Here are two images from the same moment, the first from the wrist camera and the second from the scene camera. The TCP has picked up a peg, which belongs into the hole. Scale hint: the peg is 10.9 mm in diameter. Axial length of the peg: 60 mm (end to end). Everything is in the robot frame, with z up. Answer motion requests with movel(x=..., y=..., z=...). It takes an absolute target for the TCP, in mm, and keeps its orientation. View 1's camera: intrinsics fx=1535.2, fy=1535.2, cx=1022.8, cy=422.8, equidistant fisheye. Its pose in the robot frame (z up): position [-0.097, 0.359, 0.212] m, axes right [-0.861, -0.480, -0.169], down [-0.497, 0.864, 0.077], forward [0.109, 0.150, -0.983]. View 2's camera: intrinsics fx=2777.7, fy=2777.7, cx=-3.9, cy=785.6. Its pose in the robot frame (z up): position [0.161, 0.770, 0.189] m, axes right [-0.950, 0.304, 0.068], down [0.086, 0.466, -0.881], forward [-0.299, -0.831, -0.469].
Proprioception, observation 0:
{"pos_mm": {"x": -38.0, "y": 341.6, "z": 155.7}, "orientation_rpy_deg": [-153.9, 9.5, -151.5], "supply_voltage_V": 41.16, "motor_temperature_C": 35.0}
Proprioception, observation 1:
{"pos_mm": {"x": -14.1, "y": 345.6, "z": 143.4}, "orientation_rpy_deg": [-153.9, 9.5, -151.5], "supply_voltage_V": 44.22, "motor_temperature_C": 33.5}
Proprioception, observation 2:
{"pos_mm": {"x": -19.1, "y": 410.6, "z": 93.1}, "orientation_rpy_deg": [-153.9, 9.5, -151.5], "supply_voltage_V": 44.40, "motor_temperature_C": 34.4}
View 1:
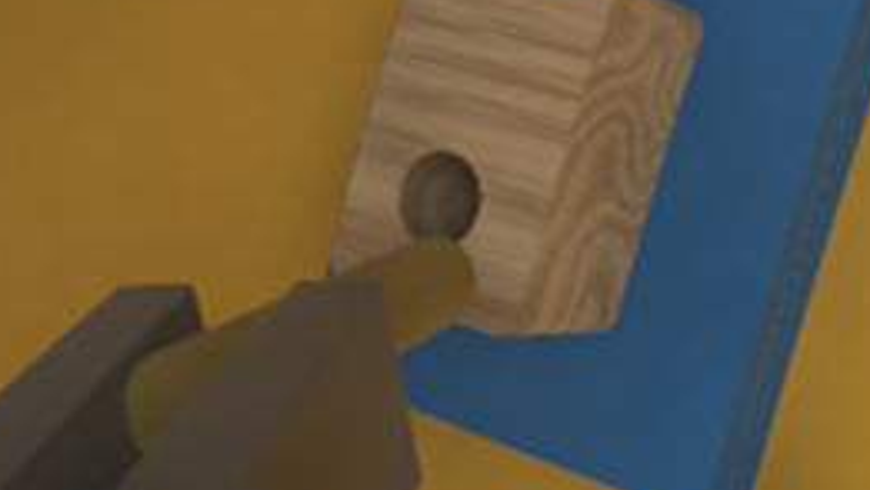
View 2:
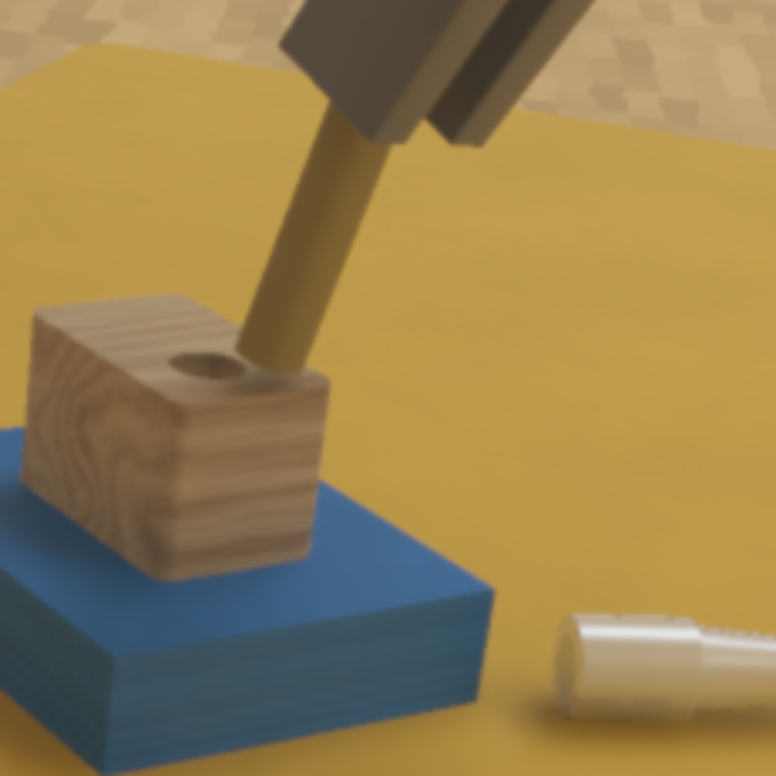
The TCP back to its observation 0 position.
movel(x=-38.0, y=341.6, z=155.7)
